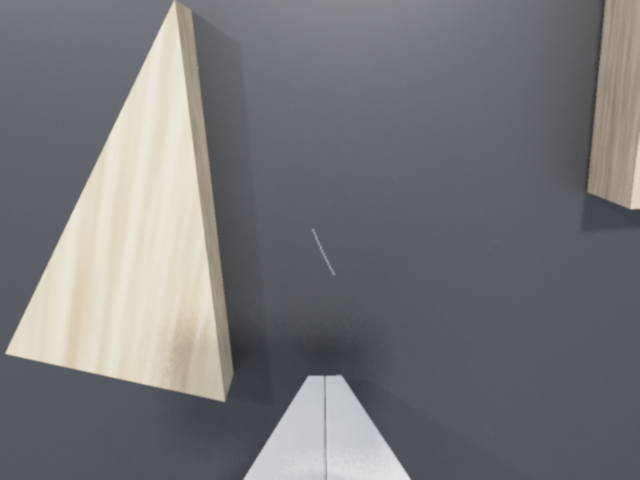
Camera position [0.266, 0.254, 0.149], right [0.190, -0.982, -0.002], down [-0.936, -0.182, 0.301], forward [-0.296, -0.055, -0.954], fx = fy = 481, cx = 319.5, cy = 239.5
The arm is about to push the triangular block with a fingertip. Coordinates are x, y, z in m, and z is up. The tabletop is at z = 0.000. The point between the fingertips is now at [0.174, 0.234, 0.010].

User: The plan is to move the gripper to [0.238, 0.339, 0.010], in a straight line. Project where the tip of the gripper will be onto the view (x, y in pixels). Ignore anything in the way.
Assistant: [5, 130]

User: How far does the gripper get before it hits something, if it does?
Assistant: About 0.036 m

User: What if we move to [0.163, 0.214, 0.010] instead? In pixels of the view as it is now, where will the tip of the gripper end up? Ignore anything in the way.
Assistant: [378, 420]
